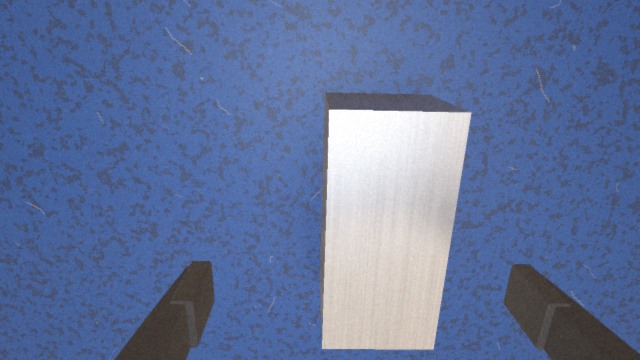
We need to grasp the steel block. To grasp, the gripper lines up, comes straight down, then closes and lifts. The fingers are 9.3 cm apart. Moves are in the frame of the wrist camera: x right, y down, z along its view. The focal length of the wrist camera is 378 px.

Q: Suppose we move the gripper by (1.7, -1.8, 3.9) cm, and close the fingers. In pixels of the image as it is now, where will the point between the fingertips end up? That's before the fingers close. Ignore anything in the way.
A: (392, 214)

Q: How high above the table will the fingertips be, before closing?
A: 1.5 cm

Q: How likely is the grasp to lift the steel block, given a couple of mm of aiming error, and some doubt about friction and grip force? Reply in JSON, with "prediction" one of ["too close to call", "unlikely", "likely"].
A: {"prediction": "likely"}
